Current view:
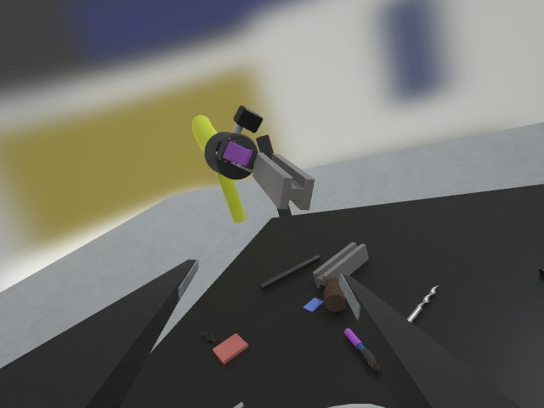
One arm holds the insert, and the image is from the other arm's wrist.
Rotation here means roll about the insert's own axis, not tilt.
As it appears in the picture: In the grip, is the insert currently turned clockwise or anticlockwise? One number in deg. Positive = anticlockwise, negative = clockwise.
+21

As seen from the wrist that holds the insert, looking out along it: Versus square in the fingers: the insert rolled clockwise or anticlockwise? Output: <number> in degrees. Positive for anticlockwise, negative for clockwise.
-21

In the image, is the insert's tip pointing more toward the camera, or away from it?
toward

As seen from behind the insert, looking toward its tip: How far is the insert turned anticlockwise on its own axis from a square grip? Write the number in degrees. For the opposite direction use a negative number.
-21

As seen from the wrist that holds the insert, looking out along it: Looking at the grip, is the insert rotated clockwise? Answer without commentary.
yes
